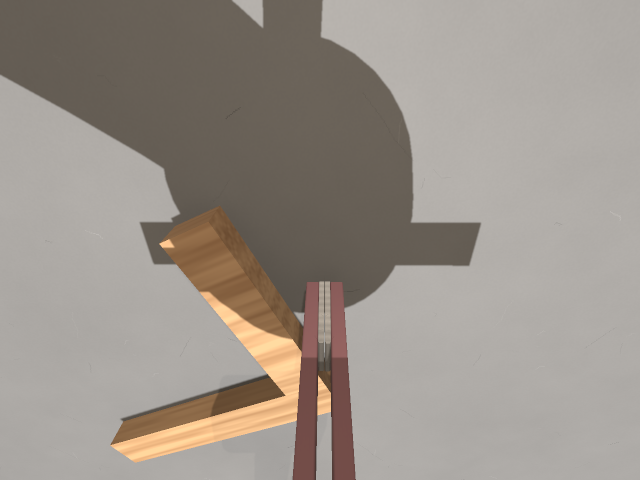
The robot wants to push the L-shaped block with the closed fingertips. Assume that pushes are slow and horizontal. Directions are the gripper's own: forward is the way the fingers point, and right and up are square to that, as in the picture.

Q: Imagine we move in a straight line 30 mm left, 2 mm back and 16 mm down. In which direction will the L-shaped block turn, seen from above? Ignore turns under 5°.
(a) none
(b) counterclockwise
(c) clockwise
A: b

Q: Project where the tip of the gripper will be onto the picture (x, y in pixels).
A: (253, 325)

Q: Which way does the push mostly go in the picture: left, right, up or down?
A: left

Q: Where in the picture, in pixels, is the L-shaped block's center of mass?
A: (234, 379)
